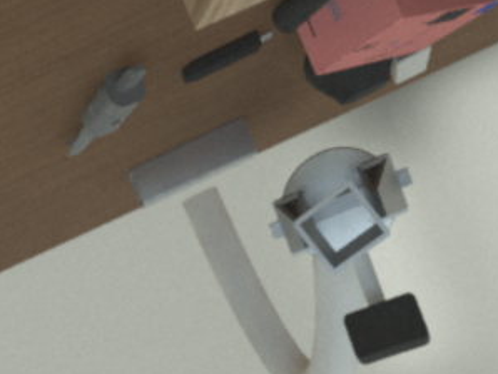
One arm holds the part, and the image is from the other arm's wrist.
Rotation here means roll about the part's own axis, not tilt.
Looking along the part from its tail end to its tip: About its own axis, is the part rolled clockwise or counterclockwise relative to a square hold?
clockwise
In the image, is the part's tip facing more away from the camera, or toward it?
toward
